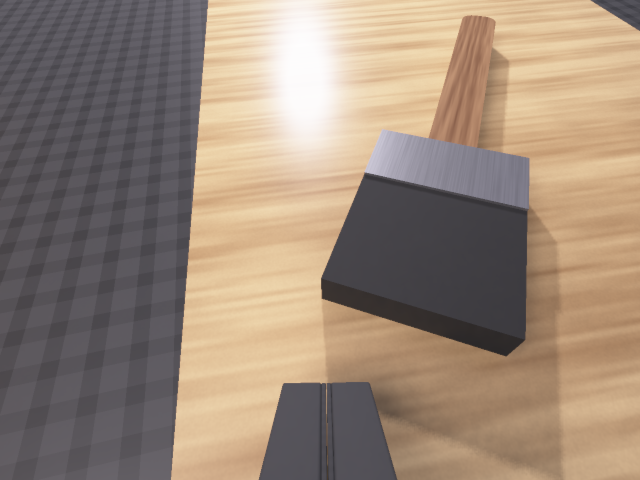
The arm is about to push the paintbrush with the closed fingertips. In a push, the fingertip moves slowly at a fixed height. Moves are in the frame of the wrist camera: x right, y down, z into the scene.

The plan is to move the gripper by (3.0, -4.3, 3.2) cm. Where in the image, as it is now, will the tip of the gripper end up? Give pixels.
(418, 235)

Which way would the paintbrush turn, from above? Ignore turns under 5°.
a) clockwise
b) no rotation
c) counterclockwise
b
